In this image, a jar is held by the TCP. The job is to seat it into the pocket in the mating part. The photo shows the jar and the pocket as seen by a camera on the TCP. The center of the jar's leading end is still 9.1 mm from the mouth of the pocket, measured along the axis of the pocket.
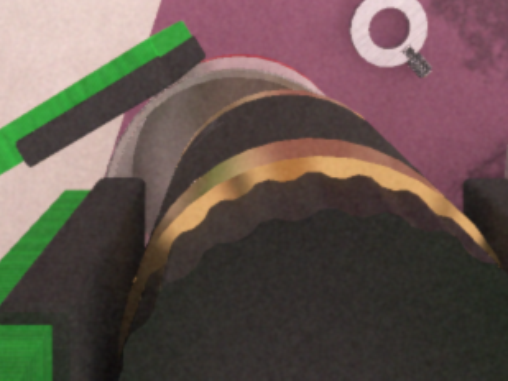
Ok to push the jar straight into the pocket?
No. Move the jar 0.0088 m left. Then push it straight in.
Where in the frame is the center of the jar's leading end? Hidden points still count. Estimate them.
[286, 204]
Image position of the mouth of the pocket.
[238, 204]
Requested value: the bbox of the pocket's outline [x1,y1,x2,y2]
[112, 78, 365, 331]
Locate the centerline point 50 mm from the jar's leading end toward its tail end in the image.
[318, 345]
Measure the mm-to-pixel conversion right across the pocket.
5.2
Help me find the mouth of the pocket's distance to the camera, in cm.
13.9 cm
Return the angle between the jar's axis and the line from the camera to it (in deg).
17°
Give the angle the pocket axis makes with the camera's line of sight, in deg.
17°
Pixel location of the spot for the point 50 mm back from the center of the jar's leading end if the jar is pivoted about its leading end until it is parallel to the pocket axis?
[315, 345]
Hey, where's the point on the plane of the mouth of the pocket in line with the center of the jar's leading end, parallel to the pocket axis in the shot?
[283, 189]
